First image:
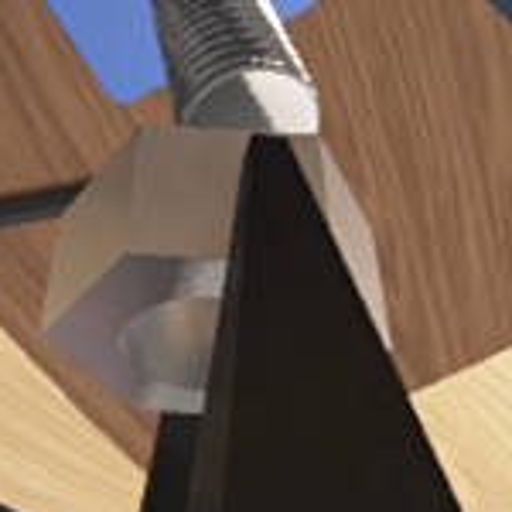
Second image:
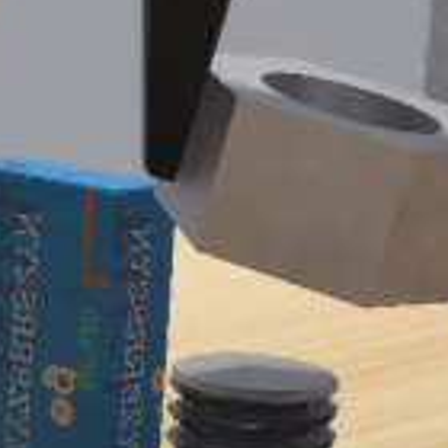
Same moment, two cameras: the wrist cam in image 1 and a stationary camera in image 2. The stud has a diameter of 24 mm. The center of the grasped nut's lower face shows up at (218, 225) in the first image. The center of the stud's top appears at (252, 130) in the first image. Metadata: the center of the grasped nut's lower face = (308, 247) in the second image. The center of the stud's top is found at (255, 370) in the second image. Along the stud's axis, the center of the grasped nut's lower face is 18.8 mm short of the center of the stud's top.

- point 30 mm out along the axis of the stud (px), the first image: (300, 258)
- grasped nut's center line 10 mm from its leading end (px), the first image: (217, 282)
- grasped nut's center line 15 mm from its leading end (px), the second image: (340, 141)
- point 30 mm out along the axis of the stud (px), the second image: (270, 154)
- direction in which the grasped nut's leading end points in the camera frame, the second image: [-0.24, 0.94, 0.25]
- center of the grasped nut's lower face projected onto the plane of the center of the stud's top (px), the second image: (297, 386)
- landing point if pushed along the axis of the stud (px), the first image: (198, 148)
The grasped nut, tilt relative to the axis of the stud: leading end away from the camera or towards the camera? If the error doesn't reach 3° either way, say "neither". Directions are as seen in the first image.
towards
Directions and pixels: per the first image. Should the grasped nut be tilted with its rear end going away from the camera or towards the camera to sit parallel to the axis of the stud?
towards
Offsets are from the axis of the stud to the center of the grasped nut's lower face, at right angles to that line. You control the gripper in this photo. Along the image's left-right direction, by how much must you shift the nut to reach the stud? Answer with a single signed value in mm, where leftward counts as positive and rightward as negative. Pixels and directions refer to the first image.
-9.2 mm
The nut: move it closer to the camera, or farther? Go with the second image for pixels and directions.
Farther
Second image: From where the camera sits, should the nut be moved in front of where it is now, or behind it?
behind
